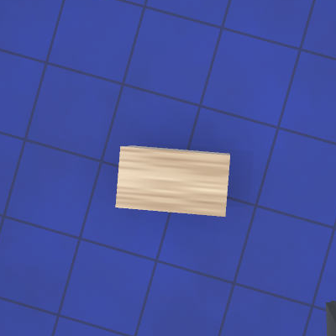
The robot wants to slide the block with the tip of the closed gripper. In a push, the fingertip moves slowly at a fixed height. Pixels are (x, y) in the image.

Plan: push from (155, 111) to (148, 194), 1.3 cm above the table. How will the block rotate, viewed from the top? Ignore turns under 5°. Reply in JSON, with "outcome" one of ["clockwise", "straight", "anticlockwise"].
{"outcome": "anticlockwise"}
